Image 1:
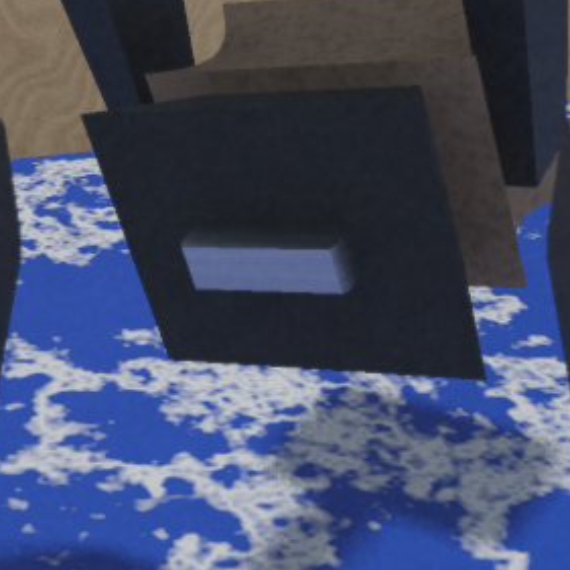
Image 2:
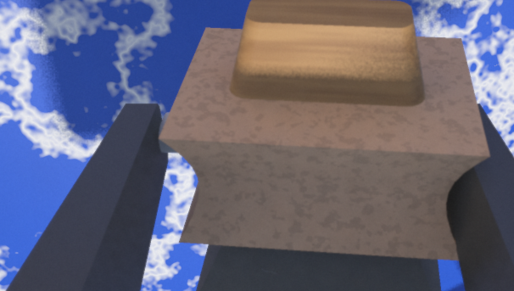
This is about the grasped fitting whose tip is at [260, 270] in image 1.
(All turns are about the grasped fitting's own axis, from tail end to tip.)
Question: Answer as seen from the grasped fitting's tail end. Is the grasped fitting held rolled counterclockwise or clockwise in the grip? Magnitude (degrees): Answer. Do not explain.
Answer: clockwise, 5°
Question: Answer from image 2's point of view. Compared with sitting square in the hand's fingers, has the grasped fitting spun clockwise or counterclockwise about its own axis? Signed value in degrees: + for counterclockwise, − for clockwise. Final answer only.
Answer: -5
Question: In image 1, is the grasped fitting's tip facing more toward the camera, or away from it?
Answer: toward
